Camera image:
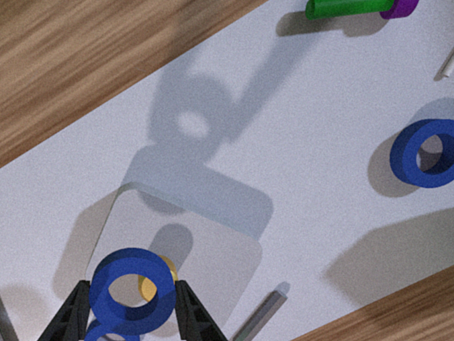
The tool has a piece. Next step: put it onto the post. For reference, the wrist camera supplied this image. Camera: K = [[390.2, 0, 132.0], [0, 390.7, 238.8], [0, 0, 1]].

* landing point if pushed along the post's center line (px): [133, 266]
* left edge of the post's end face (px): [141, 288]
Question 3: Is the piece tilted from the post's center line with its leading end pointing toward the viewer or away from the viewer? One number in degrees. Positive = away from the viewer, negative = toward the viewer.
-1
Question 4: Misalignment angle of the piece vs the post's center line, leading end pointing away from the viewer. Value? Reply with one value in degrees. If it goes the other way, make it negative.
-1
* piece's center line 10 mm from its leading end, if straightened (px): [132, 294]
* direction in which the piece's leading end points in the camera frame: [0.00, -0.33, 0.94]
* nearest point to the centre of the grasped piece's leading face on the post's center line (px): [161, 309]
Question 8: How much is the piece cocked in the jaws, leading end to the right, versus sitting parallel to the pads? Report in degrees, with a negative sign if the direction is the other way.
0
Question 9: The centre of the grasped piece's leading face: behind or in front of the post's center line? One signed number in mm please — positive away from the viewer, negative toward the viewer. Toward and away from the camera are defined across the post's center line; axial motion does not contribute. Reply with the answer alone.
-13
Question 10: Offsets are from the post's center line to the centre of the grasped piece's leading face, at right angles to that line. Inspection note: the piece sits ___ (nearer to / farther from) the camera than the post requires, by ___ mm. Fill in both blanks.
Nearer to, 13 mm
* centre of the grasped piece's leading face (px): [132, 285]
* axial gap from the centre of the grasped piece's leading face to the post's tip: 24 mm
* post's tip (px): [158, 287]
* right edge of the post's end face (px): [176, 287]
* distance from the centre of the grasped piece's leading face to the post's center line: 19 mm
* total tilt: 2 deg
